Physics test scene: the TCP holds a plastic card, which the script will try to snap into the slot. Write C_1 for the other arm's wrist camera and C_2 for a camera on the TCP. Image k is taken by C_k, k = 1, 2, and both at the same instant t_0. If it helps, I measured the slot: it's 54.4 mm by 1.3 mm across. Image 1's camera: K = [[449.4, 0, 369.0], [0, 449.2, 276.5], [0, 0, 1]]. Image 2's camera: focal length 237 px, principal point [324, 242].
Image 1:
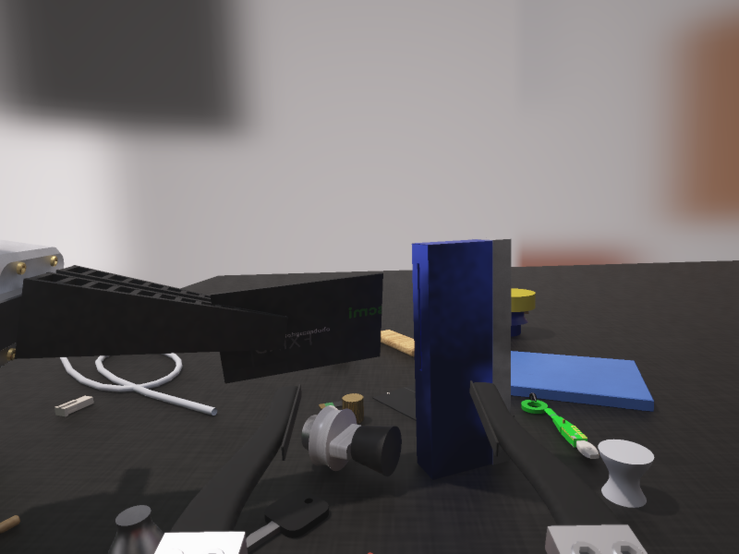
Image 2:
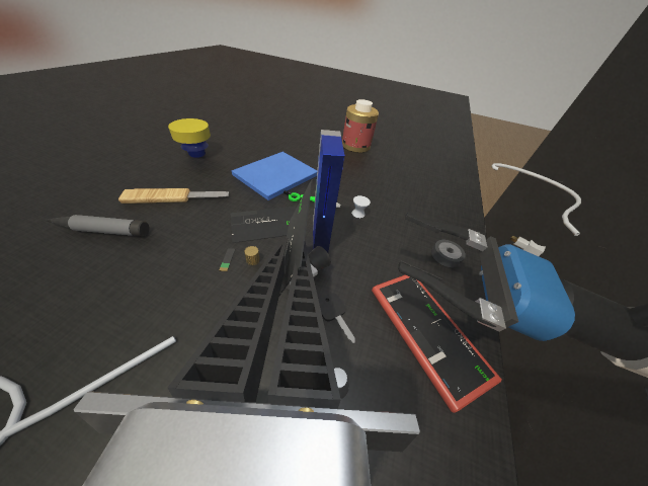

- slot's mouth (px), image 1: [419, 317]
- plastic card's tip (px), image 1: [381, 316]
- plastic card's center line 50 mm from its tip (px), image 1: [290, 330]
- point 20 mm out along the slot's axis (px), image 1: [383, 322]
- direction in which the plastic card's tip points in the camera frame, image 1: [0.96, -0.12, 0.27]
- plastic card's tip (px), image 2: [300, 202]
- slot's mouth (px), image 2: [327, 193]
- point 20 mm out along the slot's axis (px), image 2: [328, 207]
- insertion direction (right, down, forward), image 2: [-0.04, -0.73, 0.68]
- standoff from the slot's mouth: 11 mm
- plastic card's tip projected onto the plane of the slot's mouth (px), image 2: [300, 194]
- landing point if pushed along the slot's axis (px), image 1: [399, 314]
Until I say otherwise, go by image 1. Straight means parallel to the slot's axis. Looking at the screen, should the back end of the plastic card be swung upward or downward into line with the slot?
upward
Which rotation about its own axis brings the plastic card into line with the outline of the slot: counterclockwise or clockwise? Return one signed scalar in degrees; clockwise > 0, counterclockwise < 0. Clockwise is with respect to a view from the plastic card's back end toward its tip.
-20
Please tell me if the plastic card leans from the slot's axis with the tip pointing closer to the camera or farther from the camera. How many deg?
closer, 5°
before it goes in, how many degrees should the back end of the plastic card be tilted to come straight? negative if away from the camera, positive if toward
+5°
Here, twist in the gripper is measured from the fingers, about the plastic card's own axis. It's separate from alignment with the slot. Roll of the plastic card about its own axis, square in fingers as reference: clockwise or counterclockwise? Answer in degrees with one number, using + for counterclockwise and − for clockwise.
-20
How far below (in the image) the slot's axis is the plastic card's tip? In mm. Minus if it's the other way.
-3
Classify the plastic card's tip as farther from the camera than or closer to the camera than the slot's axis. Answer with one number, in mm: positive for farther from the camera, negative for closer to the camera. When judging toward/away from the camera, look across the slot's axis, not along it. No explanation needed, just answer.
24
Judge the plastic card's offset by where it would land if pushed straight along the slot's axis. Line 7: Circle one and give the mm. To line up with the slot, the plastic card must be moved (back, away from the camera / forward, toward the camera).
Forward, toward the camera, 24 mm
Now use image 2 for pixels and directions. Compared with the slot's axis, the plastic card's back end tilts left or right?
left
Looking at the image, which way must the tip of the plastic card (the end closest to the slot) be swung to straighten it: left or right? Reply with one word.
left
